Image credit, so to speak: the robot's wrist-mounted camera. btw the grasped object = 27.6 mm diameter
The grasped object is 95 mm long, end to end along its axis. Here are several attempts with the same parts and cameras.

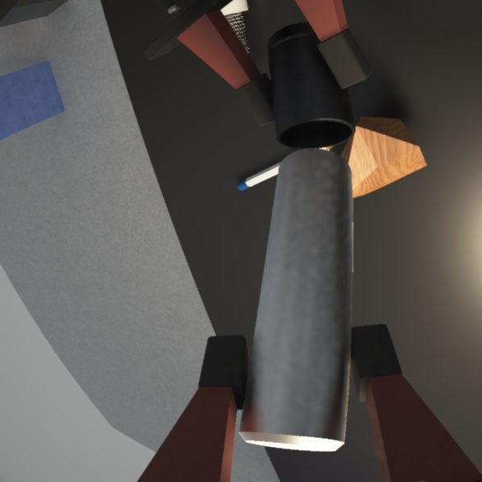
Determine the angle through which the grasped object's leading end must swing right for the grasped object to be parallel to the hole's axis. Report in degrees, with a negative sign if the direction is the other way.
-6
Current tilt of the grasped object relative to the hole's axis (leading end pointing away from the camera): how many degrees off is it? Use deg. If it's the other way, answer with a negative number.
28
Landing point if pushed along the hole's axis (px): [311, 136]

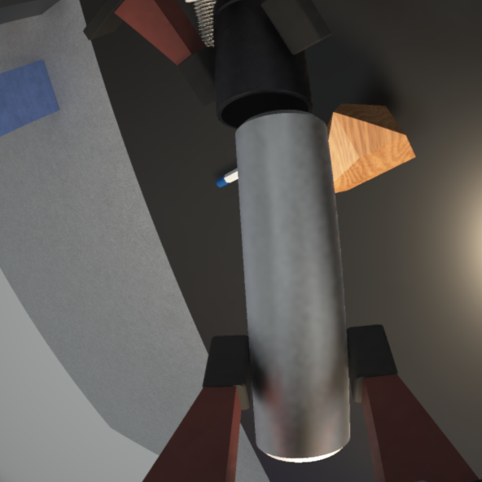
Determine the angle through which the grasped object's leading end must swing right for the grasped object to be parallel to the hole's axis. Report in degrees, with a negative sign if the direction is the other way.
0
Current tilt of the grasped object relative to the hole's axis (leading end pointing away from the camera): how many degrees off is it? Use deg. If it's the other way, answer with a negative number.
0
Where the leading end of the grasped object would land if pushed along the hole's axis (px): [278, 106]

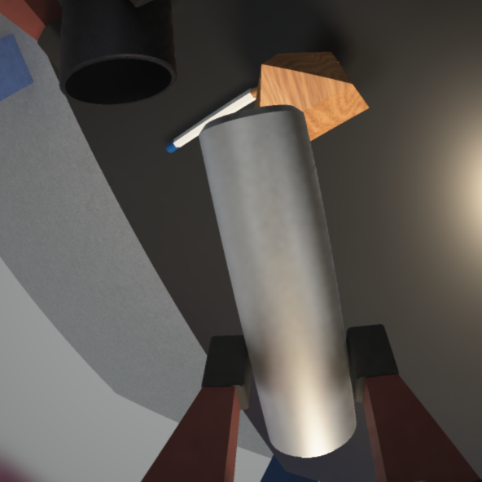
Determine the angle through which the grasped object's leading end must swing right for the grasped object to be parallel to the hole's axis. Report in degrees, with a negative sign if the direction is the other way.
5
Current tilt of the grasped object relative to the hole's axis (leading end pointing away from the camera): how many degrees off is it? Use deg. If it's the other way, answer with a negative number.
-8
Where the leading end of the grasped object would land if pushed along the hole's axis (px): [243, 72]

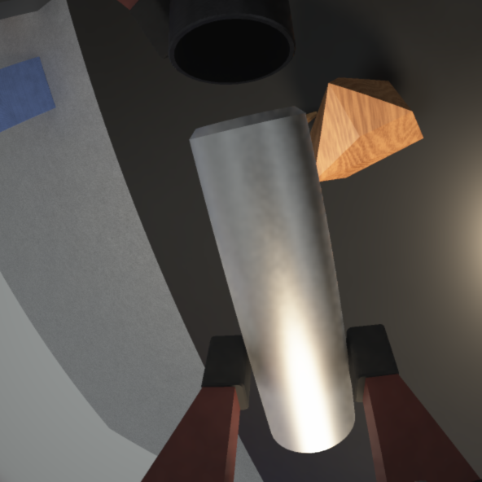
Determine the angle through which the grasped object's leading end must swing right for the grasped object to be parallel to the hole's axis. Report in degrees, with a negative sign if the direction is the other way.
9
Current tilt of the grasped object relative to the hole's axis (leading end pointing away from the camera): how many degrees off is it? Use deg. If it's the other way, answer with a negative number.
-24
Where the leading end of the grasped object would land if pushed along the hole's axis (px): [241, 60]

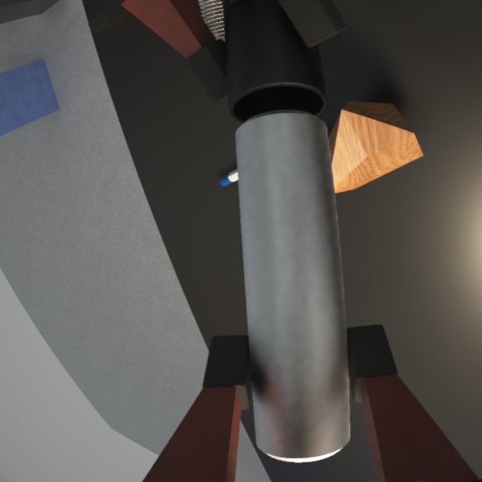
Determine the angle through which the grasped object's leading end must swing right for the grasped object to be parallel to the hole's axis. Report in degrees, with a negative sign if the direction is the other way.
0
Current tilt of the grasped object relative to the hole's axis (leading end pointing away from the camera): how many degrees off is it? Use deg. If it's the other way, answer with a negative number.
0
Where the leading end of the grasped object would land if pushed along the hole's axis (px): [278, 108]

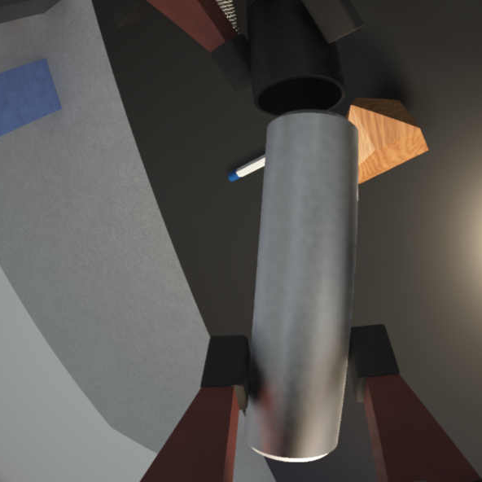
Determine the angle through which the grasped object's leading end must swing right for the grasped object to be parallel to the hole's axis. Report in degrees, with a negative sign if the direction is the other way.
-8
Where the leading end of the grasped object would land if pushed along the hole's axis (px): [308, 89]

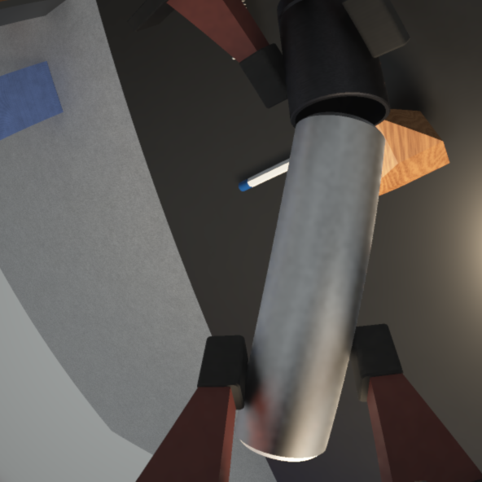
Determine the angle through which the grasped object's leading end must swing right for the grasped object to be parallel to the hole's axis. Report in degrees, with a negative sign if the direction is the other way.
-15
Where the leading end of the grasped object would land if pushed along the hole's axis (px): [339, 120]

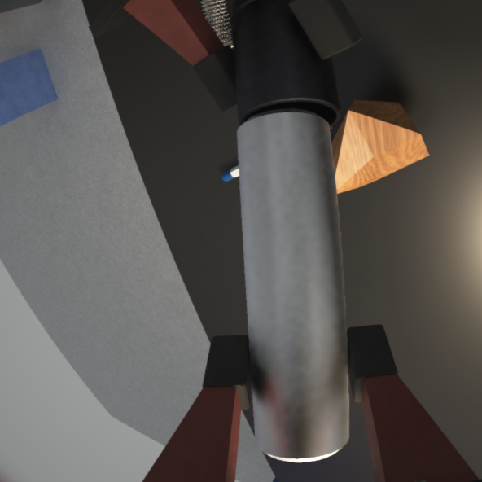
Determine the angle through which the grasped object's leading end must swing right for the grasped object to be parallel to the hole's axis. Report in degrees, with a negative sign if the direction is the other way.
-1
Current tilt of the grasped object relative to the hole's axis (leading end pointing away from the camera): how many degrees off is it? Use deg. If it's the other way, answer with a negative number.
1
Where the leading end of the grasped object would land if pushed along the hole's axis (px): [282, 122]
